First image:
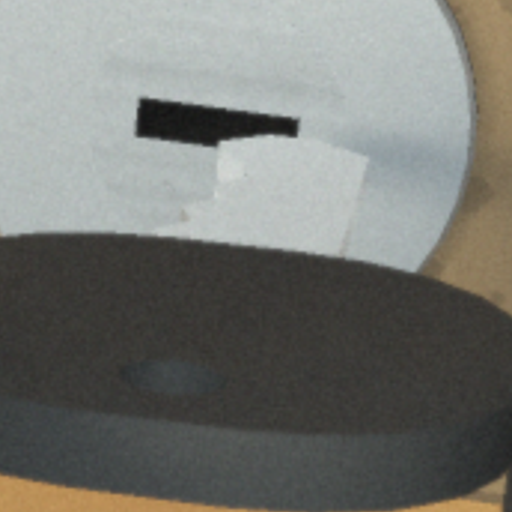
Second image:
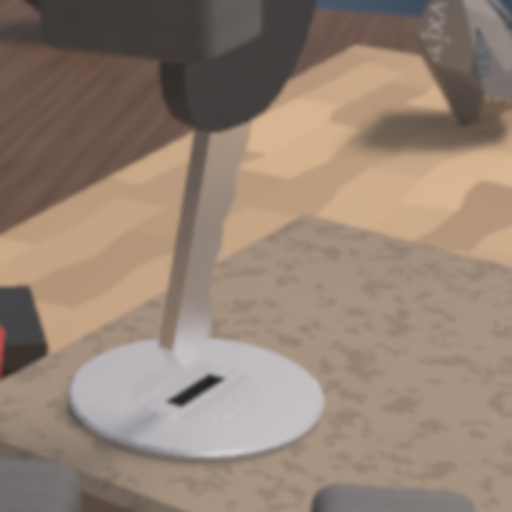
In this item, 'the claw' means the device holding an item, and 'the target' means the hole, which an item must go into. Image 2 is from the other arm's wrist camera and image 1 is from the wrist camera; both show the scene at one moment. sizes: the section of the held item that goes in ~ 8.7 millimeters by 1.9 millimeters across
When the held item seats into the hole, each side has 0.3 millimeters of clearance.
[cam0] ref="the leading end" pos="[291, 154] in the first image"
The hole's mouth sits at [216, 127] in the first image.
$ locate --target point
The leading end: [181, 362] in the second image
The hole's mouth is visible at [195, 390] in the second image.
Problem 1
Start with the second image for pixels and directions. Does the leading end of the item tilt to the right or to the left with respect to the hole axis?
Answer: left
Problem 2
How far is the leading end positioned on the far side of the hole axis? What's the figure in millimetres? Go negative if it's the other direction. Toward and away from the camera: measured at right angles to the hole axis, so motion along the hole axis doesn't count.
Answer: -4
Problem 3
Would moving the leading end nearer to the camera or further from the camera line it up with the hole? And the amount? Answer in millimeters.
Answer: further, 4 mm
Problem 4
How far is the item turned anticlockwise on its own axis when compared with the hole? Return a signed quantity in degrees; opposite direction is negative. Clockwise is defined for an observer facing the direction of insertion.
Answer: 3
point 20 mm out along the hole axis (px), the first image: [189, 250]
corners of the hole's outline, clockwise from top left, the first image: [139, 96], [300, 118], [294, 158], [134, 136]
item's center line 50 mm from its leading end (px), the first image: [158, 440]
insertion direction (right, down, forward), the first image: [0.11, -0.37, 0.92]
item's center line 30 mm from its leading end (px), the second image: [230, 87]
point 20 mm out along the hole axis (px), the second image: [203, 221]
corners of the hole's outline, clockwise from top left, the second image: [164, 402], [209, 373], [226, 379], [181, 408]
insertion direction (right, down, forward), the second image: [-0.02, 0.83, 0.55]
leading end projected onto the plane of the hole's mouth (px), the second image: [180, 406]
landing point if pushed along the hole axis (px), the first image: [295, 124]
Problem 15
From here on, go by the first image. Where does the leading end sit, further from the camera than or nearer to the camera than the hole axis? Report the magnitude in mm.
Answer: nearer, 1 mm
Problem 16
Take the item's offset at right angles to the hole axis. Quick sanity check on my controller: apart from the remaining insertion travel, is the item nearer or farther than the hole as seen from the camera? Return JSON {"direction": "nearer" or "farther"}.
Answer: {"direction": "nearer"}
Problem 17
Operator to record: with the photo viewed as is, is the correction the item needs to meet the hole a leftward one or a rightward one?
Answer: Leftward
